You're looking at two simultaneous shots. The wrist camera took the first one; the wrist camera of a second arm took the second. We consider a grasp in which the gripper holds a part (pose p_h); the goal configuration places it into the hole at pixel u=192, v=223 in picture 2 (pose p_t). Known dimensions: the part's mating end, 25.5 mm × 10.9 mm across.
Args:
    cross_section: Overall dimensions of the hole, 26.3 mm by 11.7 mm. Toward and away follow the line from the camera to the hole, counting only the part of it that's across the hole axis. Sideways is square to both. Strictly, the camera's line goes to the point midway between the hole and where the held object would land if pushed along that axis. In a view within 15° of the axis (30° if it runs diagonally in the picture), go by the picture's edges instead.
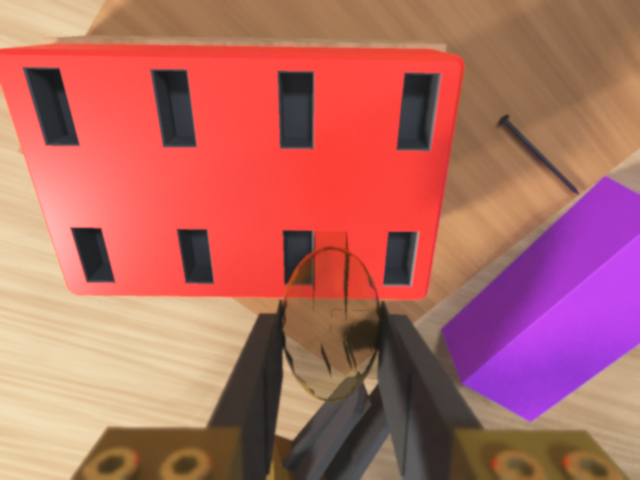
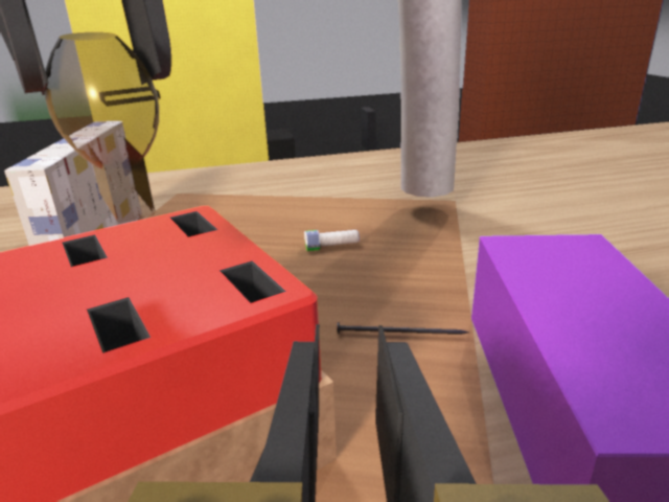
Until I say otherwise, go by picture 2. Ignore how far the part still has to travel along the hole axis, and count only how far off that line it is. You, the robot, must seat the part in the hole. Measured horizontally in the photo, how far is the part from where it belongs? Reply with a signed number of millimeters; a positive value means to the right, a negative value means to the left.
-21 mm
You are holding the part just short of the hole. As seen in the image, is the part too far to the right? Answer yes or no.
No
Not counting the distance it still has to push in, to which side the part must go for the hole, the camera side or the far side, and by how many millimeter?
To the far side, 51 mm.
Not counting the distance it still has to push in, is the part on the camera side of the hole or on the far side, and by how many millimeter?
On the camera side, 51 mm.
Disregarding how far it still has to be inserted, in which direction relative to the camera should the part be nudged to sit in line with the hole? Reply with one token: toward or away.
away
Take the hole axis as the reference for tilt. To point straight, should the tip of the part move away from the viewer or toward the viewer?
toward
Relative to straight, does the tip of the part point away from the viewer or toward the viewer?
away
